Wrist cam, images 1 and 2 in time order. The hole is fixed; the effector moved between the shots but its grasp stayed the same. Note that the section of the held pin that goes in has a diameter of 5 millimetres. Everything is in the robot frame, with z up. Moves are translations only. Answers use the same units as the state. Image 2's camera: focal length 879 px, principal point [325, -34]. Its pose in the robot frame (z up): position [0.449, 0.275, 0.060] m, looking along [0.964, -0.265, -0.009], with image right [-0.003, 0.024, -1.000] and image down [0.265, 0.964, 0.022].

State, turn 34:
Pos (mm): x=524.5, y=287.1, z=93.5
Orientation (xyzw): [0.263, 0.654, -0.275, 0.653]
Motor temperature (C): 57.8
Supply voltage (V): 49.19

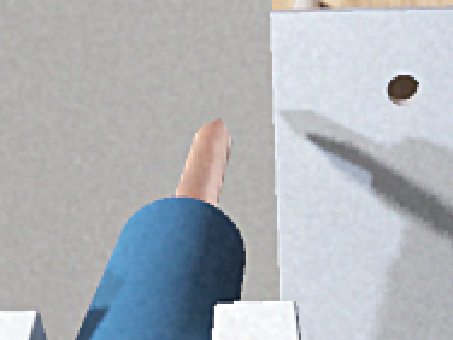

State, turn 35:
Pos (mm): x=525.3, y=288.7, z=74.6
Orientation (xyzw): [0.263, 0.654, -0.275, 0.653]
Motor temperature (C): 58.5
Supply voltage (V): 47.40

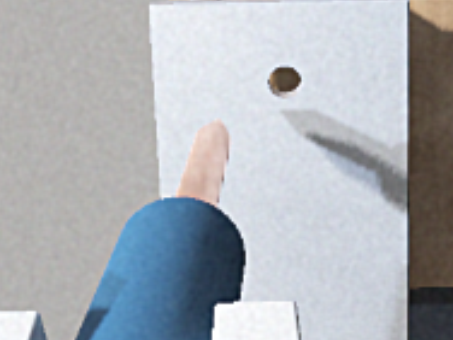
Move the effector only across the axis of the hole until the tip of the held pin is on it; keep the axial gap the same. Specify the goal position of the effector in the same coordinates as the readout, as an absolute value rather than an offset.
x=525.2, y=288.4, z=65.7

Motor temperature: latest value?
58.5 C

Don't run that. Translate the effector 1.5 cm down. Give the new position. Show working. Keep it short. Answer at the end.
Now at x=525.3, y=288.7, z=74.6
Move by x=0.0, y=0.0, z=-15.0
x: 525.3 + 0.0 = 525.3
y: 288.7 + 0.0 = 288.7
z: 74.6 - 15.0 = 59.6
=> x=525.3, y=288.7, z=59.6

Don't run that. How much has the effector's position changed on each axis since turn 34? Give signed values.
x=0.8, y=1.6, z=-18.9

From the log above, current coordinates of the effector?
x=525.3, y=288.7, z=74.6
